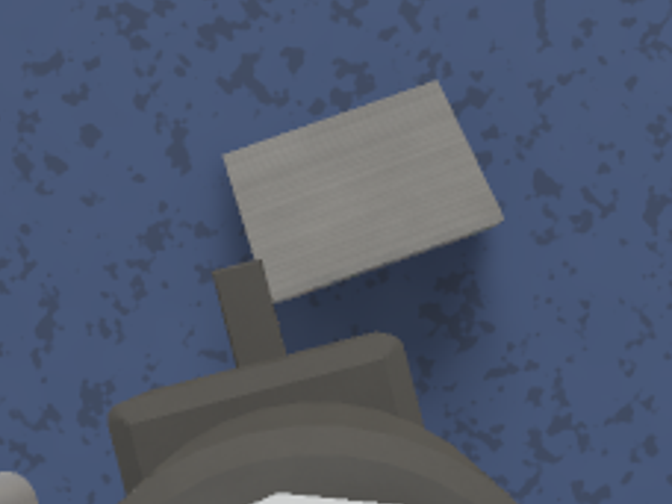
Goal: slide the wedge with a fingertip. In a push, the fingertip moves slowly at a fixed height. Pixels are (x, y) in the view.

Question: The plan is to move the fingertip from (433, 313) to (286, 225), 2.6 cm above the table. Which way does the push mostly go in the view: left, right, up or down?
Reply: left

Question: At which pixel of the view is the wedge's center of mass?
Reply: (364, 211)

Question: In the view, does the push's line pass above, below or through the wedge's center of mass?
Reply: Below it

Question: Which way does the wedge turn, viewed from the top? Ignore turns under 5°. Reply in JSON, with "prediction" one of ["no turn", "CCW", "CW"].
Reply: {"prediction": "CW"}
